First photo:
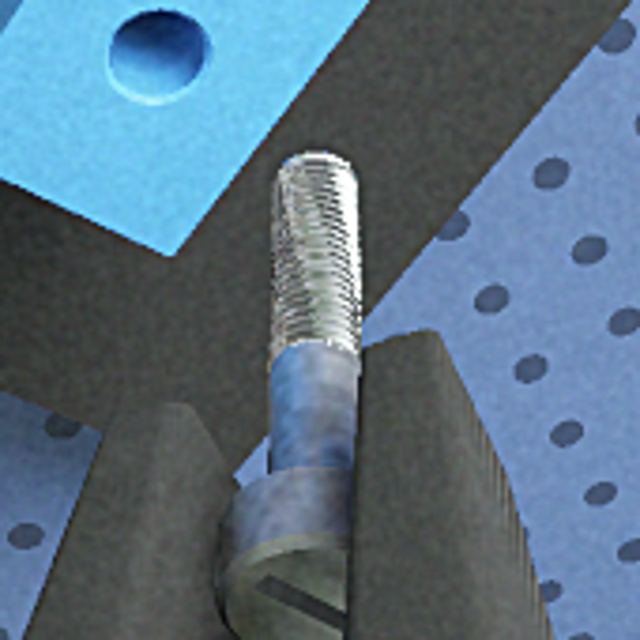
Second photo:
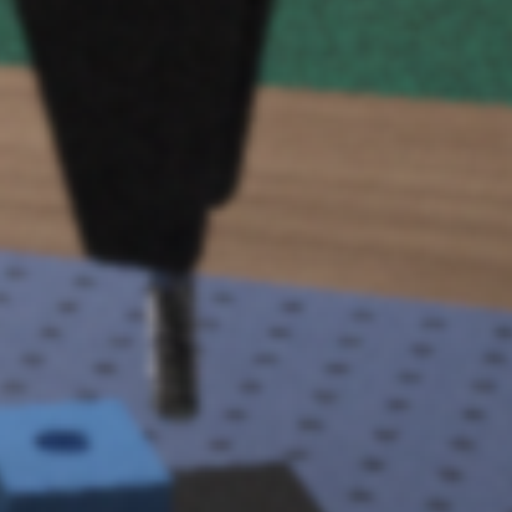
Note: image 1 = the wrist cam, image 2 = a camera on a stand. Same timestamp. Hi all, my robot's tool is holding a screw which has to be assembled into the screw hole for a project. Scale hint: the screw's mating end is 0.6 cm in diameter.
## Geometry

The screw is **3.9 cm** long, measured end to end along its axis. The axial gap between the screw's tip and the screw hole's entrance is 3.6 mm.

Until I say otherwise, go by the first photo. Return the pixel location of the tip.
(315, 183)

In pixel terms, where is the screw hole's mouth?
(157, 57)

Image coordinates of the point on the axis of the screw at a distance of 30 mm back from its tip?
(315, 494)

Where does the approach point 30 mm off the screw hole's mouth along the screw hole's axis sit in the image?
(229, 323)

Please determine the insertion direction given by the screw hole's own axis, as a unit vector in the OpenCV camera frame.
[-0.20, -0.62, 0.76]

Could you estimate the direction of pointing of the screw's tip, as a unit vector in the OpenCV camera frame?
[-0.01, -0.68, 0.73]

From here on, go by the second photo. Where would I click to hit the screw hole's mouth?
(64, 441)

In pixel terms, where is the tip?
(176, 411)

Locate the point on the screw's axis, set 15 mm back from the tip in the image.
(173, 308)

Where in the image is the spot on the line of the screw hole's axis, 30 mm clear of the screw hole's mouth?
(72, 211)

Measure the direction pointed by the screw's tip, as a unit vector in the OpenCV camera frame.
[0.03, 0.90, 0.43]

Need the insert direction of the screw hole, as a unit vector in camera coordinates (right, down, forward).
[-0.04, 0.97, 0.24]

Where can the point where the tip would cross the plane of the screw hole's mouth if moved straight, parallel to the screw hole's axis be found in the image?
(175, 438)

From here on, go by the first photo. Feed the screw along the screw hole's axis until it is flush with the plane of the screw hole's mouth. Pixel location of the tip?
(305, 155)

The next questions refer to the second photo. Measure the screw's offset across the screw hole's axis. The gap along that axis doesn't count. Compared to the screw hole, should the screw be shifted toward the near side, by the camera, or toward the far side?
Toward the near side, 2 mm.

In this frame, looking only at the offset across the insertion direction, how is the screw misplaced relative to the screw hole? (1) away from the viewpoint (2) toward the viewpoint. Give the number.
1

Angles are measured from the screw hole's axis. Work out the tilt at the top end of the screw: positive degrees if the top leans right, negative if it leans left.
-4°

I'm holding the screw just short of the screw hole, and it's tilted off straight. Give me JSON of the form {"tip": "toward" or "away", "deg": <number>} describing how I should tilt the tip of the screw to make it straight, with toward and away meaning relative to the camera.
{"tip": "toward", "deg": 11}

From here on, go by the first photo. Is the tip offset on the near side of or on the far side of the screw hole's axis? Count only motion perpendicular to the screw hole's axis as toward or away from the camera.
far side

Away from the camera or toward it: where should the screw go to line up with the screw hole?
Toward it
